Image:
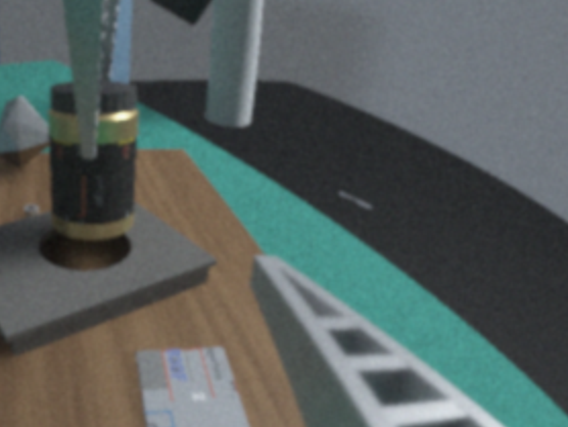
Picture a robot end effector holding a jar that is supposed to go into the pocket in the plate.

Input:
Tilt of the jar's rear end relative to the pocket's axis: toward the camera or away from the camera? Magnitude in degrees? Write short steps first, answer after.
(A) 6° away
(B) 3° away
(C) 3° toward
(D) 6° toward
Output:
If it were straight, the jar would be seen about 61° from end-on
It's seen about 64° from end-on
Its rear end leans 64 - 61 = 3° away from the camera, so its bottom points toward the camera
Final answer: B

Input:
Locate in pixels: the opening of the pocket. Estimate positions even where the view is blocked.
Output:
(85, 244)

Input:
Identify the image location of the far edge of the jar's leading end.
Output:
(92, 207)

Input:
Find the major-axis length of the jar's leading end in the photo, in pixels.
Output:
75 px

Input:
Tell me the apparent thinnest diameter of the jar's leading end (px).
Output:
32 px

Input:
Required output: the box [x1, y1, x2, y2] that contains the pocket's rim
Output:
[38, 222, 131, 271]

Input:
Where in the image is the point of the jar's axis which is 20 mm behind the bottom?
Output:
(92, 193)

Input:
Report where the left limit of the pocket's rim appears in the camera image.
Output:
(38, 245)

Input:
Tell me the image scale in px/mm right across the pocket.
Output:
1.6

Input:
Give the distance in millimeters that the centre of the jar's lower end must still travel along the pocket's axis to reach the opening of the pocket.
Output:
7.6 mm

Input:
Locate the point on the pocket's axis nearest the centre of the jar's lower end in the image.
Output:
(84, 233)
